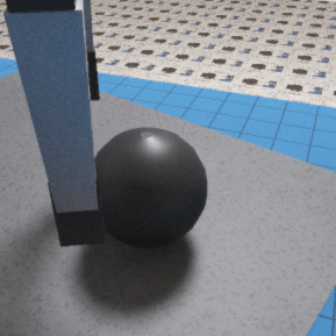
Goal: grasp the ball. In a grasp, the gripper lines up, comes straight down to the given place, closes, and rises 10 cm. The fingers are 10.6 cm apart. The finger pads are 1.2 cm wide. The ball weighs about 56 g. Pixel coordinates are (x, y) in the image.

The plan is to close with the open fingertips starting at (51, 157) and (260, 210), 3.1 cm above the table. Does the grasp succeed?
Yes.
